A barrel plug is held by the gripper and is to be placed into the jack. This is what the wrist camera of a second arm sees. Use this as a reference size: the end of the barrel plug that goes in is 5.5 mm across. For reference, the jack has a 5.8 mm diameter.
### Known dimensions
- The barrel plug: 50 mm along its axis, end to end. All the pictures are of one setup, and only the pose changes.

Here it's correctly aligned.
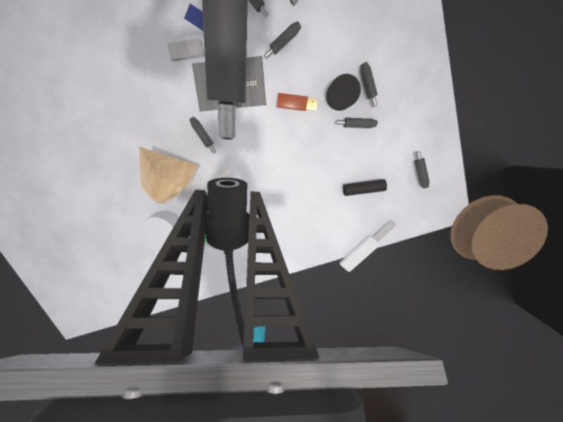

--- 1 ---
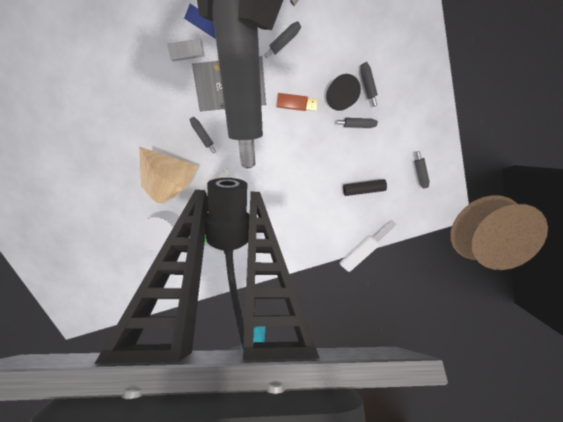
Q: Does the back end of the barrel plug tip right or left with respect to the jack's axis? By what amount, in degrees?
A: 6° left
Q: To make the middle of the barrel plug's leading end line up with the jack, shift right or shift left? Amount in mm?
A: 7 mm left
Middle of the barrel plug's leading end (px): (248, 166)
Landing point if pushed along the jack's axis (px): (248, 181)

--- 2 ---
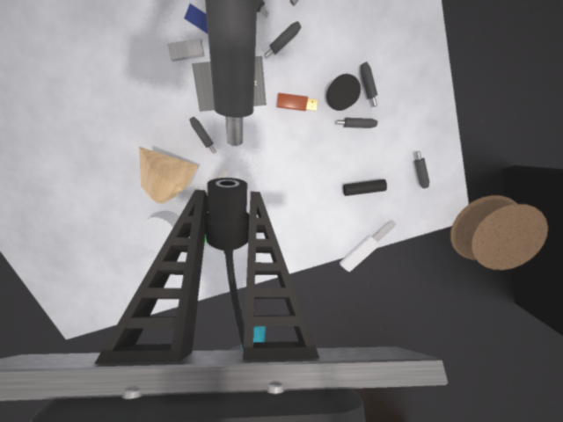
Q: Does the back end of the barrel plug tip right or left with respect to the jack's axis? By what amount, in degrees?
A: 2° left
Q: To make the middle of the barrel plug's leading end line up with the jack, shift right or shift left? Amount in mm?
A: 3 mm left
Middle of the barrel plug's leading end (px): (235, 143)
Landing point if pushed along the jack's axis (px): (235, 182)

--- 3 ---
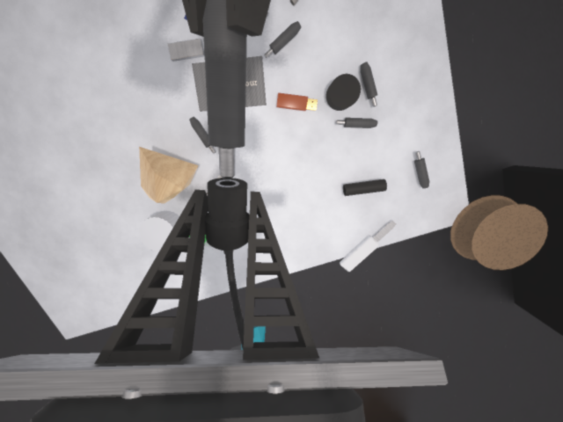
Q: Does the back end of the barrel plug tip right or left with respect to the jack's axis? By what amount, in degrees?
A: 0°
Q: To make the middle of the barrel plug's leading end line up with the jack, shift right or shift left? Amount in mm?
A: 0 mm
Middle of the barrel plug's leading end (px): (227, 176)
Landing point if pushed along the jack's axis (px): (227, 183)

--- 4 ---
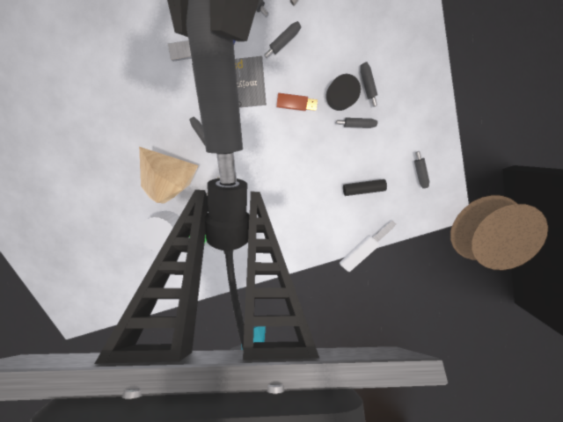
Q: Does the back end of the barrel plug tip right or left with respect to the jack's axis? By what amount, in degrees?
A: 6° left
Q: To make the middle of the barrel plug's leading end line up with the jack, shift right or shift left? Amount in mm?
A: 0 mm
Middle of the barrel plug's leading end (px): (228, 183)
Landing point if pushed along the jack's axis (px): (228, 186)

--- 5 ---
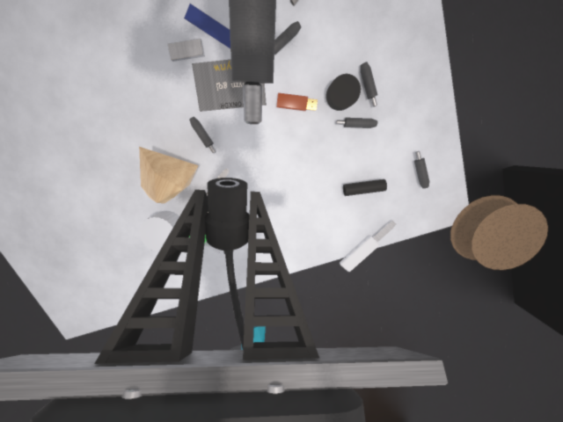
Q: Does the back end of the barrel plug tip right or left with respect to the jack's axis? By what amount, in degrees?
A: 2° left
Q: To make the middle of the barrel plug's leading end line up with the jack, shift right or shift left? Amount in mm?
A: 8 mm left
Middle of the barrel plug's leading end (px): (252, 123)
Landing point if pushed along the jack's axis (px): (250, 188)
